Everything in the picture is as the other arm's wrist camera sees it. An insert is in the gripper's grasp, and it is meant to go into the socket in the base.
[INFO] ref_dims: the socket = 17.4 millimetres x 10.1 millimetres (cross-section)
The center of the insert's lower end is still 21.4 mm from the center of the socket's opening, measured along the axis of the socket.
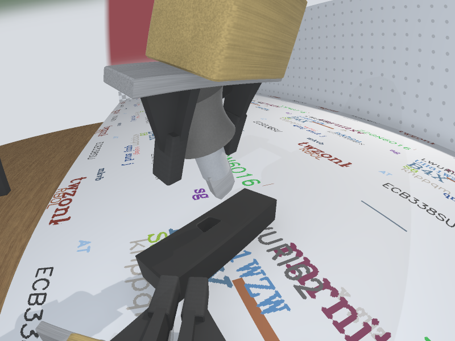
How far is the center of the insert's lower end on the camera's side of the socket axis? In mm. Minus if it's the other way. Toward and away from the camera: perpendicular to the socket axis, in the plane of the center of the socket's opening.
-3.9

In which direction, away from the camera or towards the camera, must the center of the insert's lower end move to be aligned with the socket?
towards

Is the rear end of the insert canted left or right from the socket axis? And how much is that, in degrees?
13 degrees left

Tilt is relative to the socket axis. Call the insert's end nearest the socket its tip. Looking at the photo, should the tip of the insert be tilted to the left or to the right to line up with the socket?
To the left.

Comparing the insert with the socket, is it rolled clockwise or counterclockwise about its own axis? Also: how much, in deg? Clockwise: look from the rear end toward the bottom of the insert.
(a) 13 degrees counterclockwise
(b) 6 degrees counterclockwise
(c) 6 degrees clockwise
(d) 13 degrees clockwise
c

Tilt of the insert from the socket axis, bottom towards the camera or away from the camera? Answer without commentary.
away

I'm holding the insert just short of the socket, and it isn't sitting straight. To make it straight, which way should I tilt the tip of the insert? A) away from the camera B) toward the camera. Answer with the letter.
B

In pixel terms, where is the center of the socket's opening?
(208, 223)

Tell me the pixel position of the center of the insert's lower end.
(223, 192)

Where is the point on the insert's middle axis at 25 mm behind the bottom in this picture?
(213, 164)

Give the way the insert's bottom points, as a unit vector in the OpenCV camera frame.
[0.23, 0.72, 0.65]

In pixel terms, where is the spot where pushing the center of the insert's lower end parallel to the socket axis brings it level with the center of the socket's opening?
(224, 218)

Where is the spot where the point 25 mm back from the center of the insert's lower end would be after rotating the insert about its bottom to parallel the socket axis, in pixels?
(222, 157)
